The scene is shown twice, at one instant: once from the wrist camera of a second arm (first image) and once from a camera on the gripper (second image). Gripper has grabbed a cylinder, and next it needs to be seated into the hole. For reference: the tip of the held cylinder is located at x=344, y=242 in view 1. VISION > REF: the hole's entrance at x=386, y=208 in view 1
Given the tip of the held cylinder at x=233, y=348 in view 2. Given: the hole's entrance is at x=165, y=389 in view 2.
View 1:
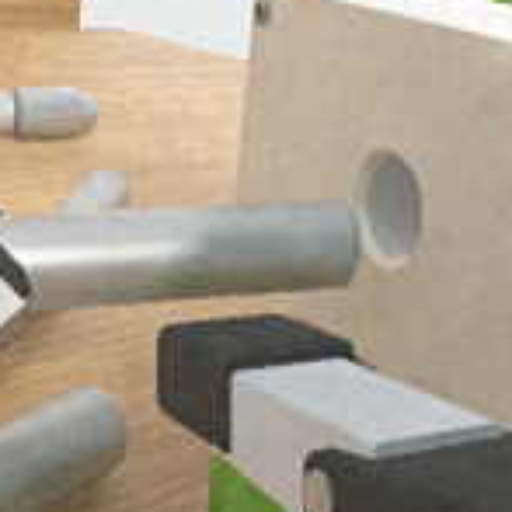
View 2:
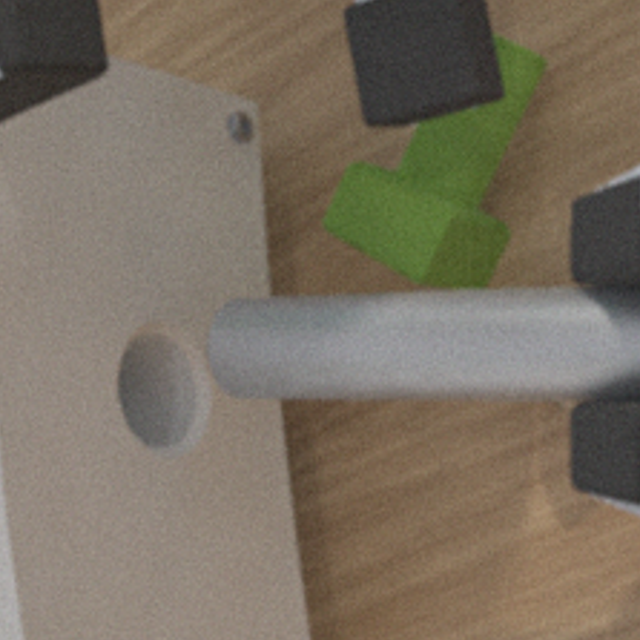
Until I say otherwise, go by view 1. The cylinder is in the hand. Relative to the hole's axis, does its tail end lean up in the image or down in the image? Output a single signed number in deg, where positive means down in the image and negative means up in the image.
0
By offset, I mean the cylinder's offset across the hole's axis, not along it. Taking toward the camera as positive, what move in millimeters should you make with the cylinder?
-2.8 mm
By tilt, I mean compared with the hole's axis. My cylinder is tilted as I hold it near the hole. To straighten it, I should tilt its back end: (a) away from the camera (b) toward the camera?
b
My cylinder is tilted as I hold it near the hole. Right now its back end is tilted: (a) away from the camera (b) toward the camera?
a
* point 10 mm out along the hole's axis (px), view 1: x=330, y=210
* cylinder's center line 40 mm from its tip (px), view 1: x=78, y=259
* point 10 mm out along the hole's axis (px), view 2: x=219, y=380
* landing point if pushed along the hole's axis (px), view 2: x=180, y=358
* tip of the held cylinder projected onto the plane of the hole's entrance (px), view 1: x=398, y=239
